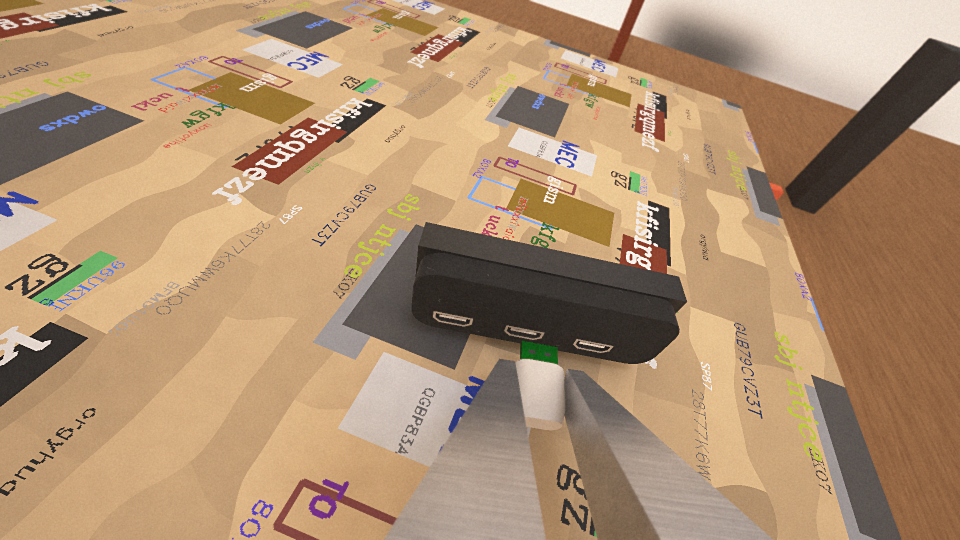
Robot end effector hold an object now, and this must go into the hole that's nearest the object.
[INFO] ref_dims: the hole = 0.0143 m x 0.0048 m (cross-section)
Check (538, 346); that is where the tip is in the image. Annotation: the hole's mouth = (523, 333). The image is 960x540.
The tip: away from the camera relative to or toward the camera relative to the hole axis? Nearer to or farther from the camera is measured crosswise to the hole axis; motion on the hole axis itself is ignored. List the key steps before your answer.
Tip at (538, 346), hole at (523, 333)
Gap along the axis ≈ 10.1 mm
Pushed straight in, it lands at (538, 324)
Its miss has a component of 9.0 px toward the camera
Scale that way ≈ 1.37 px/mm
Offset = 9.0 / 1.37 = 6.6 mm
So: toward
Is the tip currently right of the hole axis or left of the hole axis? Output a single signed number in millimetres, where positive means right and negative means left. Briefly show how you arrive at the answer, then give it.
Tip at (538, 346), hole at (523, 333)
Gap along the axis ≈ 10.1 mm
Pushed straight in, it lands at (538, 324)
Its miss has a component of 14.6 px right
Scale that way ≈ 2.43 px/mm
Offset = 14.6 / 2.43 = 6.0 mm
So: 6.0
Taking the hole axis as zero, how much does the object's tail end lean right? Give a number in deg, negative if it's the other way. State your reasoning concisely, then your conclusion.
Tip at (538, 346)
20 mm back along its center line: (538, 395)
If it were straight, that would be at (537, 395)
The difference has a component of 0.5 px right
At about 2.86 px/mm, that's 0.5 / 2.86 = 0.2 mm
Its tail end leans asin(0.2 / 20) = 1° that way, so its tip points left
So: 1
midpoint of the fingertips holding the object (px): (537, 379)
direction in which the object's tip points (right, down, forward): [0.08, -0.74, 0.67]
